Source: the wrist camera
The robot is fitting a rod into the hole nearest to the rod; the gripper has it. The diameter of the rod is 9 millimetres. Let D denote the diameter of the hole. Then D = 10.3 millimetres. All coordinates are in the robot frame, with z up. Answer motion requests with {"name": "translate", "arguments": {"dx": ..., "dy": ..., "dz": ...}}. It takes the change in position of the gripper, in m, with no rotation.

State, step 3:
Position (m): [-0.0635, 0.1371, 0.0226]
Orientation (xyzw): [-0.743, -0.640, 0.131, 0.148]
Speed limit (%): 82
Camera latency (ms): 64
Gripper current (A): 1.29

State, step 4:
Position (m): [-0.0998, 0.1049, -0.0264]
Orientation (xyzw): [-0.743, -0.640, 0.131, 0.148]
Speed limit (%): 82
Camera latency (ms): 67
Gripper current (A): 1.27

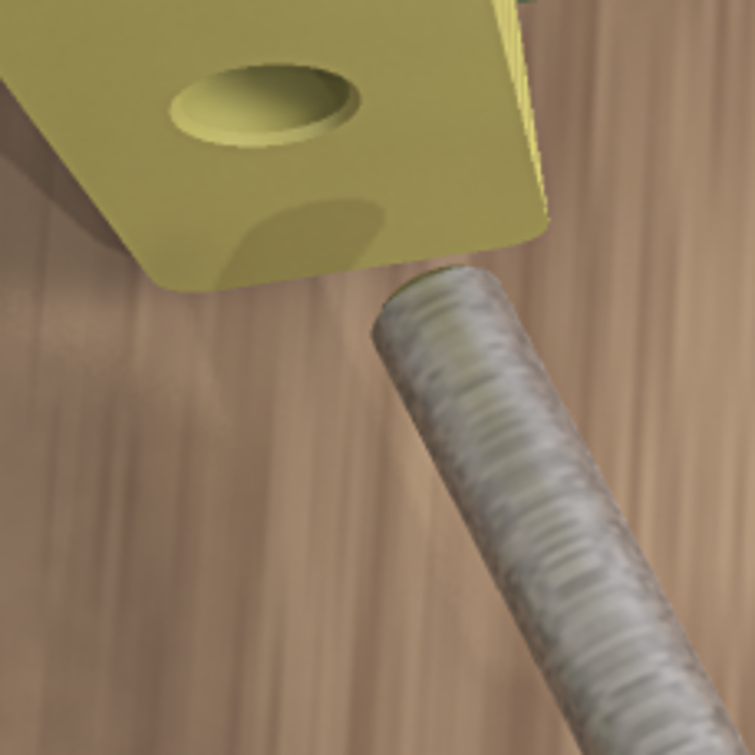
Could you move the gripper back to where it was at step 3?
{"name": "translate", "arguments": {"dx": 0.0363, "dy": 0.0322, "dz": 0.0490}}
